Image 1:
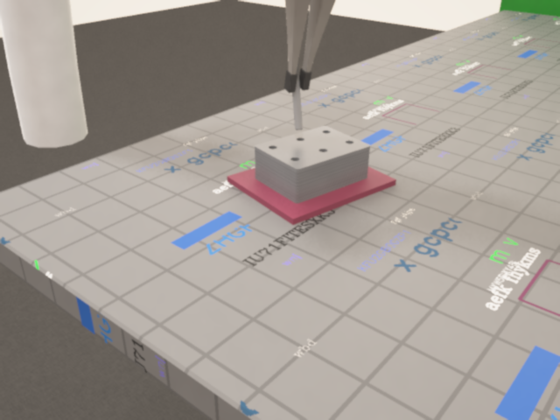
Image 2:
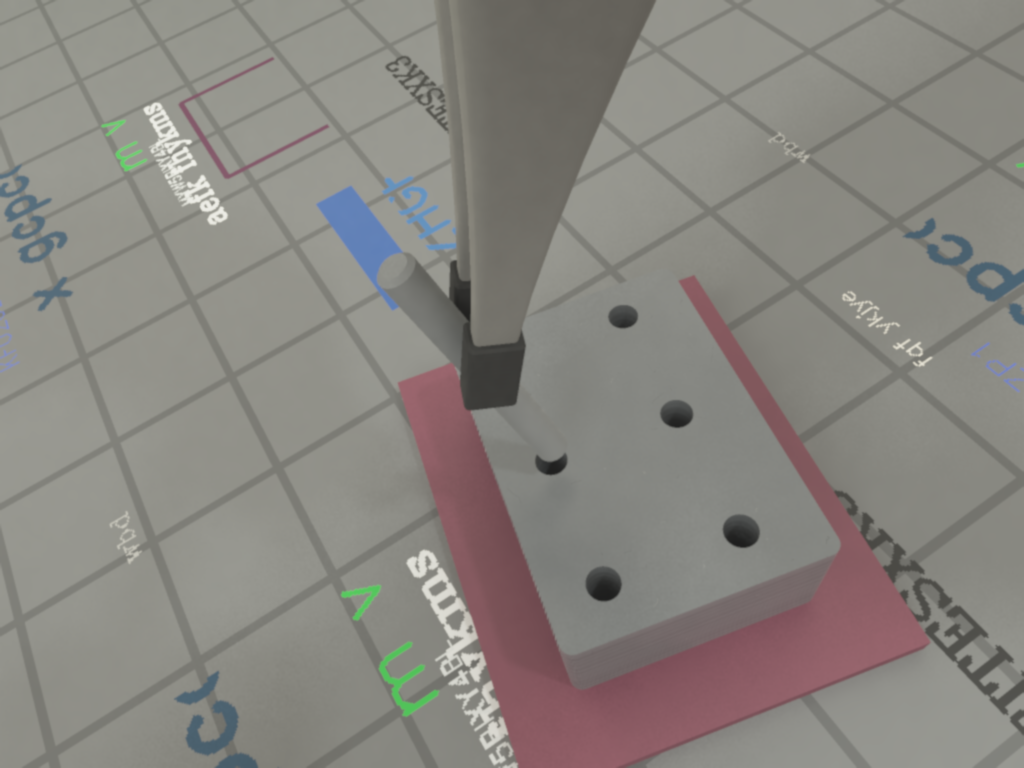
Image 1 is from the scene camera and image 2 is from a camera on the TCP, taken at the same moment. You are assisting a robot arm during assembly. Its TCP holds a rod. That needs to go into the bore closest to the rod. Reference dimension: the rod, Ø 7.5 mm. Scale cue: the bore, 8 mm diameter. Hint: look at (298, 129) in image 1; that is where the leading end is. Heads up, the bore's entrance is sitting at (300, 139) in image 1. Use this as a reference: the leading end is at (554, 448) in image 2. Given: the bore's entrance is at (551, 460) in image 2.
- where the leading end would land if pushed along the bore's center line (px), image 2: (558, 468)
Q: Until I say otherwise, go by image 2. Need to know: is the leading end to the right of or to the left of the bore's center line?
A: right
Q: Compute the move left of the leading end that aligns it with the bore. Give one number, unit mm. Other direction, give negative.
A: 1.2
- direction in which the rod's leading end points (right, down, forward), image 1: [0.08, 0.97, 0.21]
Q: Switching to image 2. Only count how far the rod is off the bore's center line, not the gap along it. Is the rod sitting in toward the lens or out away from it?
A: in
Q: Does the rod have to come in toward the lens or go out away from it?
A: out
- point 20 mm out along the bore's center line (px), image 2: (542, 419)
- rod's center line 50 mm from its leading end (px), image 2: (448, 329)
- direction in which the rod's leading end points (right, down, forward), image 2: [0.44, 0.50, 0.75]
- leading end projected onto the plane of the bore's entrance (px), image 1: (298, 140)
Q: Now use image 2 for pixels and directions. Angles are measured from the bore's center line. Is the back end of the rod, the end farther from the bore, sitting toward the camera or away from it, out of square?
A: Away from it
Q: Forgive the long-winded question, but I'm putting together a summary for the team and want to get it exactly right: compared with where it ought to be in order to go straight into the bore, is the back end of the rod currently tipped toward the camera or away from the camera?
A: Away
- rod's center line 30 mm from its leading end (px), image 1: (296, 97)
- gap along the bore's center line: 10.5 mm
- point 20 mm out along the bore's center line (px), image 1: (301, 119)
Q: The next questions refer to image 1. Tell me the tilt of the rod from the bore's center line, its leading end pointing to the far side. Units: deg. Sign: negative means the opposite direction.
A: -17
